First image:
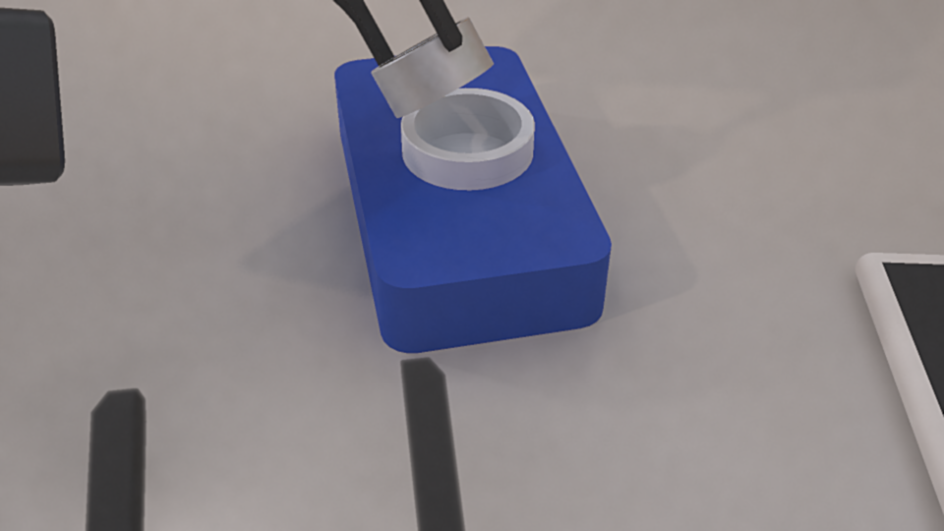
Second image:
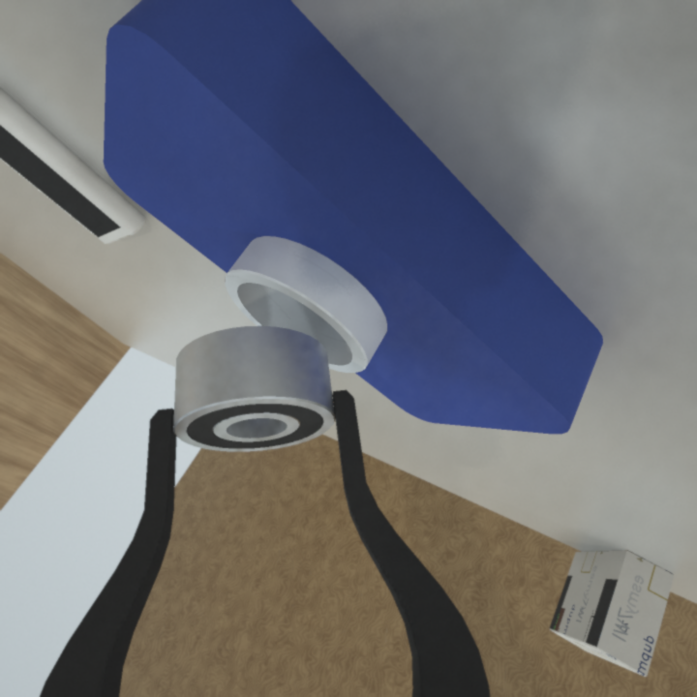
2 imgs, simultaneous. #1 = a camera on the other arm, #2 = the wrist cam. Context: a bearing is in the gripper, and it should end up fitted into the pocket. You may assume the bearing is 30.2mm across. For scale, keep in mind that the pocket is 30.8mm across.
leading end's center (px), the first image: [444, 90]
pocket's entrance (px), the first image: [467, 122]
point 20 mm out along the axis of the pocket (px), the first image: [467, 59]
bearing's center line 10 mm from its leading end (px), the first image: [426, 57]
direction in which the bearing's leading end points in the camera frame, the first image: [0.48, 0.84, 0.25]
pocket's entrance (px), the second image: [294, 326]
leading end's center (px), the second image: [254, 363]
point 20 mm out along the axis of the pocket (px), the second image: [245, 399]
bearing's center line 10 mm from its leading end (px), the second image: [256, 409]
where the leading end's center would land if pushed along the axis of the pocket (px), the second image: [290, 310]
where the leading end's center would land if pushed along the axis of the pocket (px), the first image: [445, 133]
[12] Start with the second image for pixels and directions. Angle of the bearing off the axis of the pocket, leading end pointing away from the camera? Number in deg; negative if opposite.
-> +19
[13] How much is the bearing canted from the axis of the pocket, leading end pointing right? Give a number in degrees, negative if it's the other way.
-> -32
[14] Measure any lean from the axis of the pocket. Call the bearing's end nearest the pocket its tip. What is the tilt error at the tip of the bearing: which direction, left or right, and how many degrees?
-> Left, 32°
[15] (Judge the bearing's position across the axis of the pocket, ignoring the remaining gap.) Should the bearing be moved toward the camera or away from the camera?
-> away from the camera
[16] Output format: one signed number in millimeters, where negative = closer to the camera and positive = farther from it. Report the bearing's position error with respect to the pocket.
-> -8.2
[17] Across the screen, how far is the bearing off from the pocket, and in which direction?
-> 2.7 mm to the left
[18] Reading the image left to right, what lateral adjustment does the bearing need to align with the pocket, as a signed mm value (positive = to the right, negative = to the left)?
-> +2.7 mm
